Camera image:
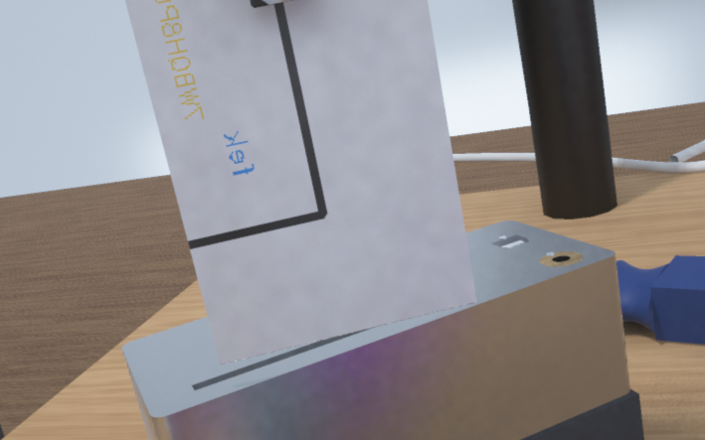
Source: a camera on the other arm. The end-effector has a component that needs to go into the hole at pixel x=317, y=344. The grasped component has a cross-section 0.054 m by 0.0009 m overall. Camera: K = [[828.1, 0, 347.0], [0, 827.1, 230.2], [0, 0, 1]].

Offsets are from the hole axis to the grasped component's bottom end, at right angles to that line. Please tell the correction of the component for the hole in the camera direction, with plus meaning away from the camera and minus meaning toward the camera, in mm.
+10.2 mm
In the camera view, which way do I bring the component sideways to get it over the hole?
To the left
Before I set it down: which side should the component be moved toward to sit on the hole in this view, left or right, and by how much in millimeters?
Left, 7.2 millimeters
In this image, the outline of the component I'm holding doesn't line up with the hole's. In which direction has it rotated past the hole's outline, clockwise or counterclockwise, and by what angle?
Clockwise, 14°.
